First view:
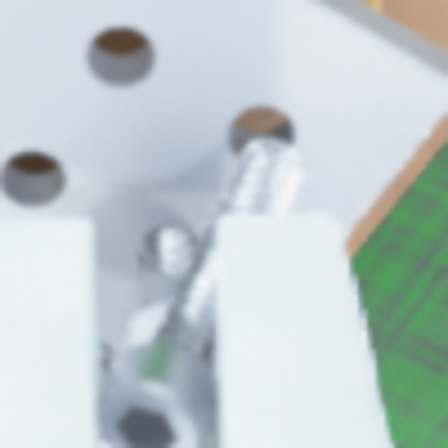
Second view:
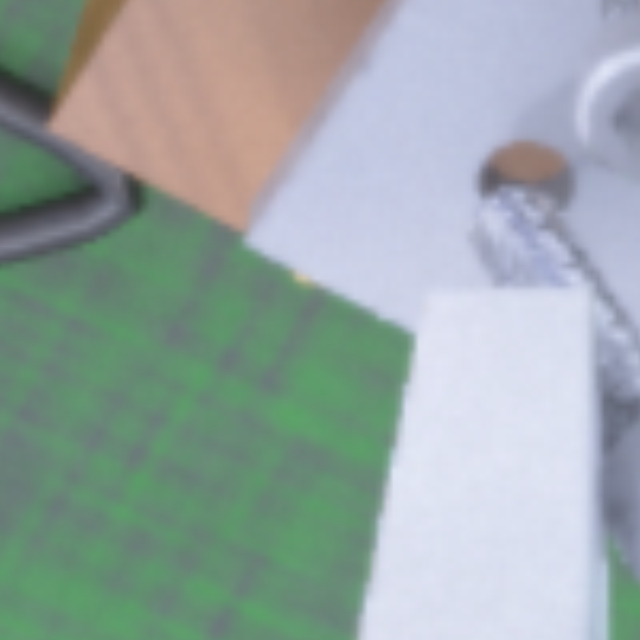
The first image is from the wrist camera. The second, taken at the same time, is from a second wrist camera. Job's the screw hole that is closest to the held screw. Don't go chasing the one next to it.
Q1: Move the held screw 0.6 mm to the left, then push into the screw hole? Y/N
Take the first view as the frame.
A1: No. Swing the held screw's rear end 17.8 degrees to the right, pivoting on its tip. Then make that move, and slide it straight in.
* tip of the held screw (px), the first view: (273, 166)
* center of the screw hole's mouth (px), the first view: (261, 135)
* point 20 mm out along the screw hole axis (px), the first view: (275, 278)
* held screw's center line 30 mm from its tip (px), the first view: (158, 408)
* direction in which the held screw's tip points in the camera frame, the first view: [0.29, -0.55, 0.78]
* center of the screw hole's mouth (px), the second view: (526, 184)
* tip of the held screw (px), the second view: (512, 225)
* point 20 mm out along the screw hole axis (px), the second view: (515, 381)
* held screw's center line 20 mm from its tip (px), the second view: (625, 402)
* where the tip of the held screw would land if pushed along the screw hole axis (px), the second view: (514, 183)
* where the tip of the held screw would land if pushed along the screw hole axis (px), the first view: (270, 135)
